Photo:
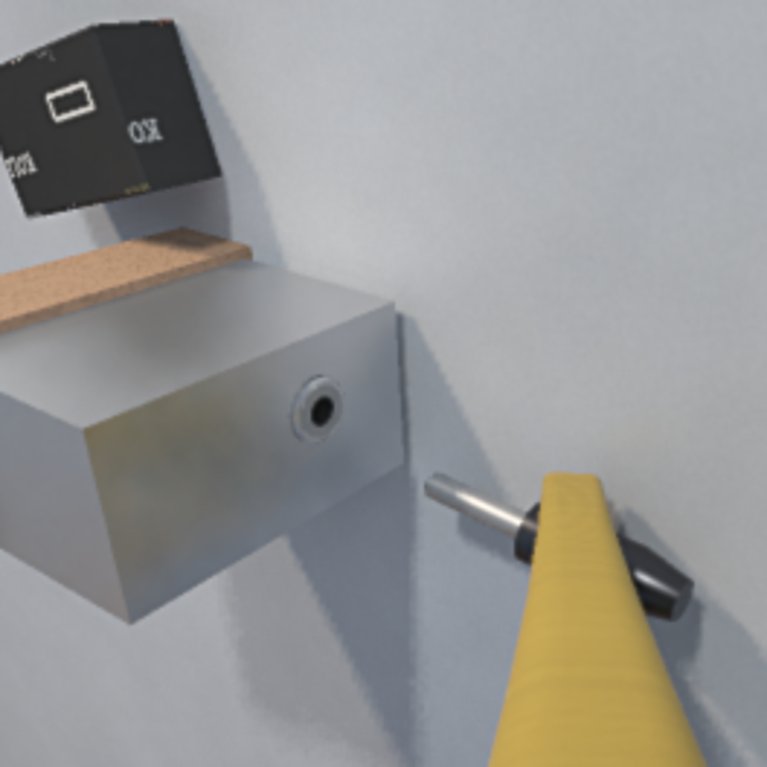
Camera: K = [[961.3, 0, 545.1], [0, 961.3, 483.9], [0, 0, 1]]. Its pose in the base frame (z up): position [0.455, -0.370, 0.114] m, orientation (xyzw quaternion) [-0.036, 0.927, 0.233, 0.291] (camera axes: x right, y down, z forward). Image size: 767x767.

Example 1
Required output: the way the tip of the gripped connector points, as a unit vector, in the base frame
[0.98, -0.18, 0.00]
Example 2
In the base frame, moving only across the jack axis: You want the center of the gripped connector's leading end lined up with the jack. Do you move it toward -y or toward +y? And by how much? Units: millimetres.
-y, 14 mm
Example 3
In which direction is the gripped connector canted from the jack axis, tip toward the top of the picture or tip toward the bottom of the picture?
Up
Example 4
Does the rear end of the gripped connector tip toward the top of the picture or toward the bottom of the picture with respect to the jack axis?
Down
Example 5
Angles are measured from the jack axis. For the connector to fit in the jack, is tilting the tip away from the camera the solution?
Yes
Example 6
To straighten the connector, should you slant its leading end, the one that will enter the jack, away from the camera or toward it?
away
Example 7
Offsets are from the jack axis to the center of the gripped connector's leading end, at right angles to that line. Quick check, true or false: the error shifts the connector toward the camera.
False
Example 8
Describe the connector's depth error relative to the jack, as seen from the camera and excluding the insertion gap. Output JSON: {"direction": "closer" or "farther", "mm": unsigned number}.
{"direction": "farther", "mm": 18}
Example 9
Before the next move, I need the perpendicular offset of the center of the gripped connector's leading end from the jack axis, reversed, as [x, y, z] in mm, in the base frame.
[-1.6, -13.7, 11.6]
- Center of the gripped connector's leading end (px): (430, 483)
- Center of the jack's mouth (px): (322, 411)
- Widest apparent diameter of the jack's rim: 32 px
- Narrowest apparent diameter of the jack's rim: 22 px
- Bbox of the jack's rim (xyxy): [310, 395, 333, 426]
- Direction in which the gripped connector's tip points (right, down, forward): [-0.83, -0.36, 0.43]
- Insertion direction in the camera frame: [-0.83, -0.30, 0.47]
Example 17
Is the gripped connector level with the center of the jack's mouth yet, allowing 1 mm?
No
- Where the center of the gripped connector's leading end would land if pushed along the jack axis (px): (387, 466)
